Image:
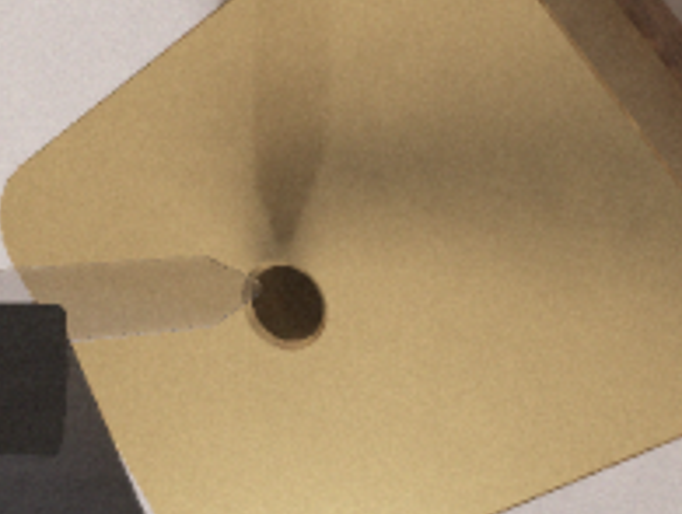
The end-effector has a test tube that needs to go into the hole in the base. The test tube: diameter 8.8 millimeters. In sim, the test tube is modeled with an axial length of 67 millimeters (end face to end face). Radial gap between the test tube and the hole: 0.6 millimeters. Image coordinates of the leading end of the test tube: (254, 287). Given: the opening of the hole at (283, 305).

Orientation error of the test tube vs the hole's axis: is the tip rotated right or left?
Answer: Right
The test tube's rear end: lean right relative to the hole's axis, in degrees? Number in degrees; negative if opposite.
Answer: -26
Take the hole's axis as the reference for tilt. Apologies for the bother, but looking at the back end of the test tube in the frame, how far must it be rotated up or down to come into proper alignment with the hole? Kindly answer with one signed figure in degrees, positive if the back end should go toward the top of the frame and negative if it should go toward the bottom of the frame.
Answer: -5°
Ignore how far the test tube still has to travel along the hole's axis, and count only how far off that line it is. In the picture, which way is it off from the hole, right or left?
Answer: left
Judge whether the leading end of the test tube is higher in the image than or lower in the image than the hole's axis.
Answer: Higher
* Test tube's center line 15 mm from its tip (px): (157, 295)
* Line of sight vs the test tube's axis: 51°
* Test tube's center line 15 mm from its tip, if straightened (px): (199, 321)
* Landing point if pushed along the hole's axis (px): (269, 278)
